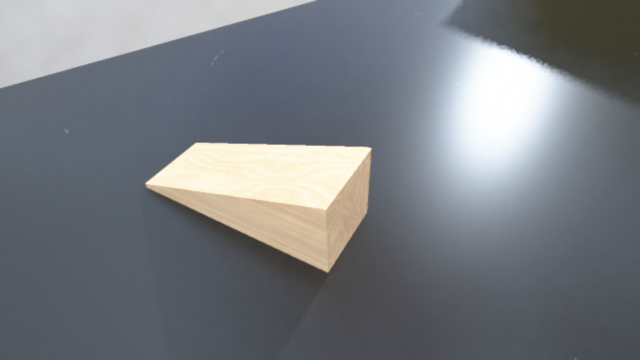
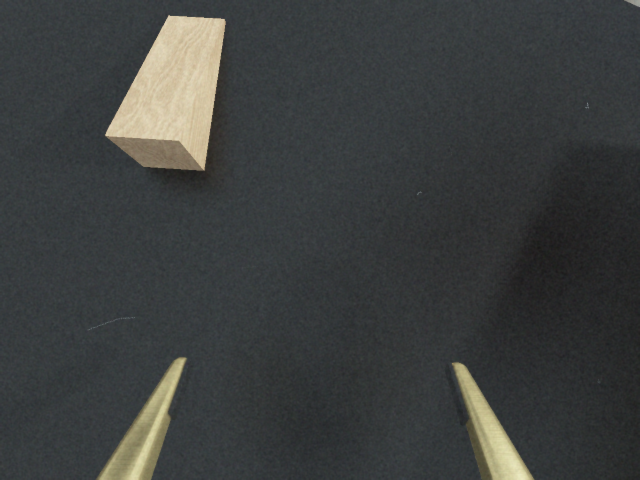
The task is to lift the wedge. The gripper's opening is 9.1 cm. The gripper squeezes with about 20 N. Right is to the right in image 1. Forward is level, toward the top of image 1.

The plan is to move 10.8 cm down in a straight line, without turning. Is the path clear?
No
